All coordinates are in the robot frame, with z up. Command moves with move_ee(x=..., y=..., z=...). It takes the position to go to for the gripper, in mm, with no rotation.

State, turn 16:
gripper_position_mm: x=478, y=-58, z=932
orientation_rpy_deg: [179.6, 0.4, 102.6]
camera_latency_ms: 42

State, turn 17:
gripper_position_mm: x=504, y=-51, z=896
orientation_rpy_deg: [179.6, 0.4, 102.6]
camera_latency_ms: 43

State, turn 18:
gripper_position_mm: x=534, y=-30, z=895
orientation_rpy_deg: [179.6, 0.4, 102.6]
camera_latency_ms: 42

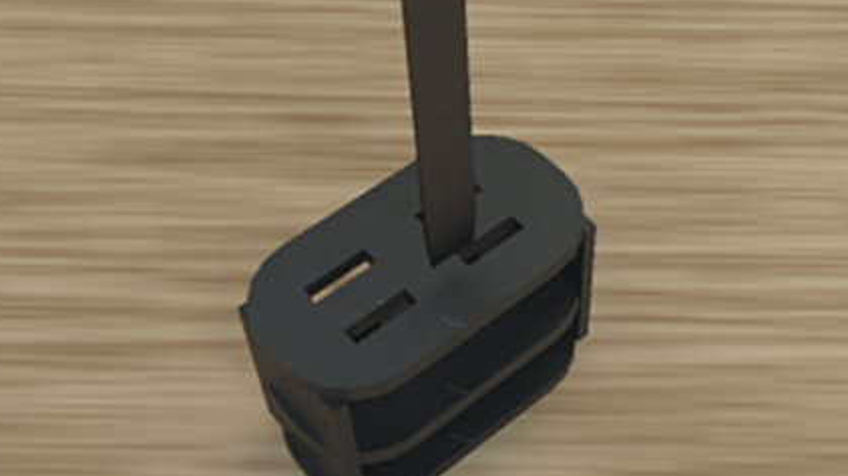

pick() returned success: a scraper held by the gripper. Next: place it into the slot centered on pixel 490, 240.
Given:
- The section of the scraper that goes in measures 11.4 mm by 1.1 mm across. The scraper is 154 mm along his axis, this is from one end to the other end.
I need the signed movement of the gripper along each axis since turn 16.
x=56, y=28, z=-37

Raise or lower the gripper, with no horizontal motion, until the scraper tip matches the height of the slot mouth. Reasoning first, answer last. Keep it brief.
Now at x=534, y=-30, z=895
Move by x=0, y=0, z=-4
x: 534 + 0 = 534
y: -30 + 0 = -30
z: 895 - 4 = 891
Final answer: move_ee(x=534, y=-30, z=891)

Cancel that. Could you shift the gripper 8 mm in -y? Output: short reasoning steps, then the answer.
Now at x=534, y=-30, z=895
Move by x=0, y=-8, z=0
x: 534 + 0 = 534
y: -30 - 8 = -38
z: 895 + 0 = 895
Final answer: move_ee(x=534, y=-38, z=895)
